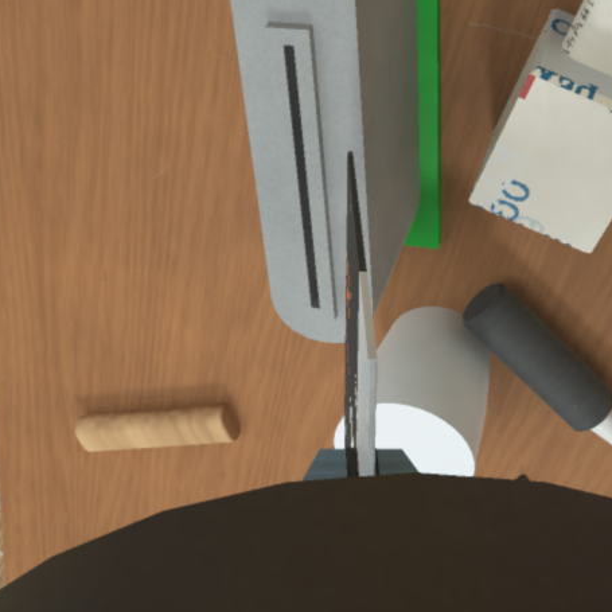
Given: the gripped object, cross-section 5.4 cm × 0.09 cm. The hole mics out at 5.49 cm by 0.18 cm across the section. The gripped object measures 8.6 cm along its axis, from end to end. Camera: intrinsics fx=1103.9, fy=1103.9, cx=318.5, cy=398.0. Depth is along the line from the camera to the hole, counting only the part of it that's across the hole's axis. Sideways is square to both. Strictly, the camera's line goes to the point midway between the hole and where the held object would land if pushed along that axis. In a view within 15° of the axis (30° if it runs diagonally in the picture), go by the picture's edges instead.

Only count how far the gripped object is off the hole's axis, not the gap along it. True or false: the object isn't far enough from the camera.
False

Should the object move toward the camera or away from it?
toward

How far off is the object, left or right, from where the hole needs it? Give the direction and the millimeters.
16.1 mm right

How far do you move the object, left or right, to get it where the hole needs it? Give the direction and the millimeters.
16.1 mm left

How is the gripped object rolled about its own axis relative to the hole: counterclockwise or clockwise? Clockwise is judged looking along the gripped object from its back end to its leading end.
clockwise

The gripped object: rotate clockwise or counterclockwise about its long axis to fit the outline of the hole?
counterclockwise

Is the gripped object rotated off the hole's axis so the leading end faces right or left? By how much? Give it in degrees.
left, 8.1 degrees

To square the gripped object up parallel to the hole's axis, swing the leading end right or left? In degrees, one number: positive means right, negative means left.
8.1

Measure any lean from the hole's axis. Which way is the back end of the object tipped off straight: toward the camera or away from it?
The back end is tipped toward the camera.

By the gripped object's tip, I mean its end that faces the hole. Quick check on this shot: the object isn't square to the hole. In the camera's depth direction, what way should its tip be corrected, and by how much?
Toward the camera, 24.1°
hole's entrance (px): [303, 189]
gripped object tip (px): [348, 303]
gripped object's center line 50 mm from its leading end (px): [357, 435]
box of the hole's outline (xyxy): [283, 48, 319, 306]
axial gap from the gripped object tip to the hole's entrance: 14.3 mm
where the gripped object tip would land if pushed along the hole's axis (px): [369, 256]
